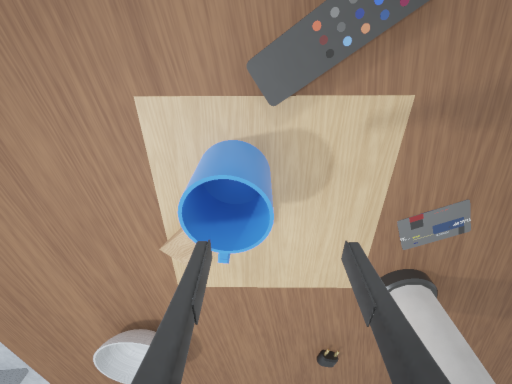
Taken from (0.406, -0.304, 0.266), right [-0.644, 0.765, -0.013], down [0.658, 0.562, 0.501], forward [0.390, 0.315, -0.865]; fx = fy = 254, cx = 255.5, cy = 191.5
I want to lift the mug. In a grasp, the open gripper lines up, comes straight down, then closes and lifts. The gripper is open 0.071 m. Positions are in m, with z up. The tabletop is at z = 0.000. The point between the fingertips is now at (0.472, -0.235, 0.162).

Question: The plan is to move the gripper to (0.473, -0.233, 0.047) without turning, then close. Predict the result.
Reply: A finger hits the mug on the way in.

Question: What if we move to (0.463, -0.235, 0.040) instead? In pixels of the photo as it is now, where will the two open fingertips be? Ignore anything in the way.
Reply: (238, 153) and (313, 153)

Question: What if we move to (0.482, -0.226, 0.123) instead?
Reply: (222, 222) and (324, 223)

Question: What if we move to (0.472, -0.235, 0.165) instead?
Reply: (210, 251) and (344, 252)

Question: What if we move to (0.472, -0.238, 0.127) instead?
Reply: (216, 207) and (324, 208)

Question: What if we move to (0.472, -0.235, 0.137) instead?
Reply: (218, 220) and (331, 221)

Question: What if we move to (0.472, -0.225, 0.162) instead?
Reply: (225, 257) and (354, 258)

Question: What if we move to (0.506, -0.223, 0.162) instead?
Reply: (195, 288) and (312, 289)
